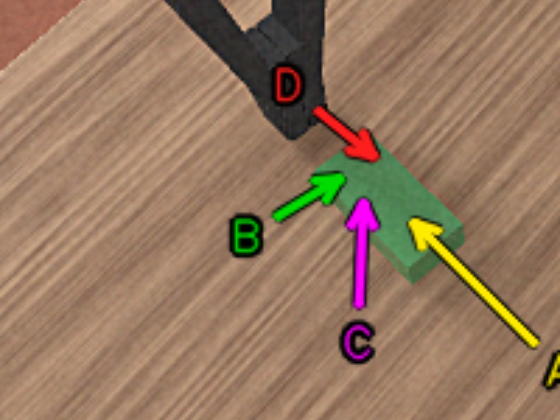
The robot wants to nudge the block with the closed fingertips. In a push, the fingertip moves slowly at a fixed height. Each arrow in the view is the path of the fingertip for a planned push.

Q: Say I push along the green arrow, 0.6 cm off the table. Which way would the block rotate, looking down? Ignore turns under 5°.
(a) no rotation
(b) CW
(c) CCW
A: b
